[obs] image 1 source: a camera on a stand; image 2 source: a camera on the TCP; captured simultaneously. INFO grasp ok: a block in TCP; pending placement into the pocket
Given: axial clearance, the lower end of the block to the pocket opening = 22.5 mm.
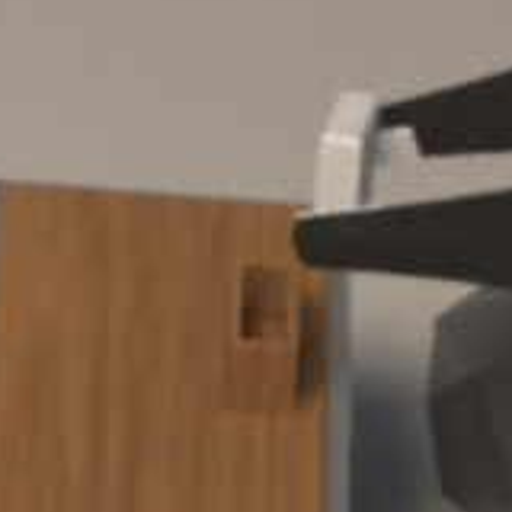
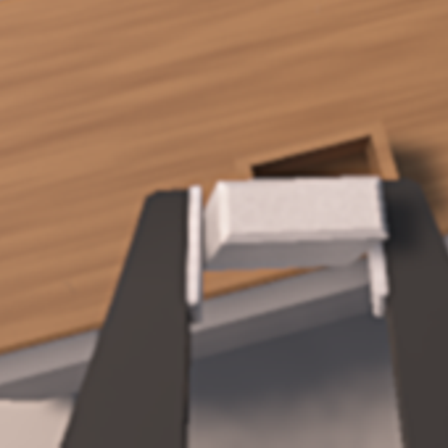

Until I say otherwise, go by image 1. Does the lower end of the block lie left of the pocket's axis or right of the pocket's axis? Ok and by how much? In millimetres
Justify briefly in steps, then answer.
Leading end at (340, 235), pocket at (263, 302)
Gap along the axis ≈ 22.5 mm
Pushed straight in, it lands at (329, 343)
Its miss has a component of 69.3 px right
Scale that way ≈ 6.15 px/mm
Offset = 69.3 / 6.15 = 11.3 mm
Final answer: Right, 11.3 mm

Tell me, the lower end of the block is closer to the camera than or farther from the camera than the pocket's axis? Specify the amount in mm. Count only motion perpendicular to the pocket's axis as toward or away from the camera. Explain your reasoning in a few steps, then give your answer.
Leading end at (340, 235), pocket at (263, 302)
Gap along the axis ≈ 22.5 mm
Pushed straight in, it lands at (329, 343)
Its miss has a component of 33.6 px closer to the camera
Scale that way ≈ 3.75 px/mm
Offset = 33.6 / 3.75 = 9.0 mm
Final answer: Closer, 9.0 mm

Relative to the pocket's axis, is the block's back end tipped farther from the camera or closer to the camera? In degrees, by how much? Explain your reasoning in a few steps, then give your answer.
If it were straight, the block would be seen about 53° from end-on
It's seen about 64° from end-on
Its back end leans 64 - 53 = 11° farther from the camera, so its leading end points closer to the camera
Final answer: Farther, 11 degrees

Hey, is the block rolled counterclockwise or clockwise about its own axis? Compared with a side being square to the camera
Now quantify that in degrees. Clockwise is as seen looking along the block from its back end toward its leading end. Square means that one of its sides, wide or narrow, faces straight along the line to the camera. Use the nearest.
Clockwise, 7 degrees

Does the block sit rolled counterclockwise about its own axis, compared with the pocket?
No
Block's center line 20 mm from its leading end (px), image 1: (350, 122)
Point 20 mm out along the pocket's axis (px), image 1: (271, 207)
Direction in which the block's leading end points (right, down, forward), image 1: [0.00, 0.92, 0.39]
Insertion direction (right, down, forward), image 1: [0.04, 0.83, 0.55]
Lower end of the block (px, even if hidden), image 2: (273, 242)
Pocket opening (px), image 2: (316, 173)
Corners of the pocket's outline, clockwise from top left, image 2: (249, 165), (371, 134), (384, 181), (260, 214)
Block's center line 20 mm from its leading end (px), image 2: (301, 210)
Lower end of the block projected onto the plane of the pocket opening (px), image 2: (275, 263)
